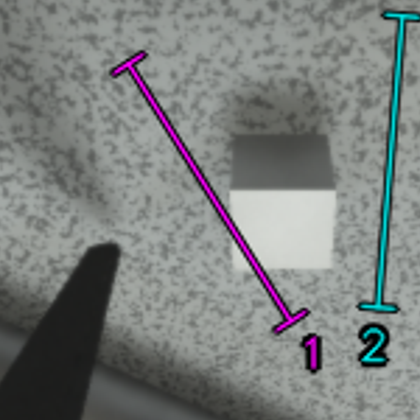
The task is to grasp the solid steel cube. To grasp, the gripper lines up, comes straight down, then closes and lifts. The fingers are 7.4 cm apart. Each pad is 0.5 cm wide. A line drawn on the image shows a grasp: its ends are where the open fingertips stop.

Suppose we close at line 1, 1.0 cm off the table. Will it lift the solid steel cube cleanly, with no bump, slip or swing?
No
